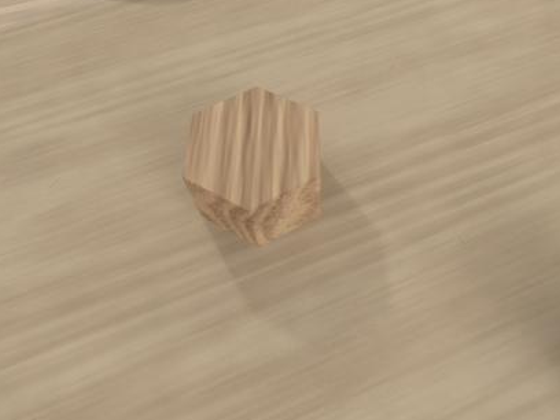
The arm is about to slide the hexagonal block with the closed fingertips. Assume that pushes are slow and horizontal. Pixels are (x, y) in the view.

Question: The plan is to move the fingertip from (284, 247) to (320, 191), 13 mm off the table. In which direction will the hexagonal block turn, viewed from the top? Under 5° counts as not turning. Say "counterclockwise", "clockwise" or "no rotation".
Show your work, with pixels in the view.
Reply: In the view, it goes mostly up.
The center of mass is at (257, 166). Projected to the push's height, it's at (258, 171).
The push's line passes right of the center of mass.
Pushing up, right of the center of mass, turns it counterclockwise.
Answer: counterclockwise
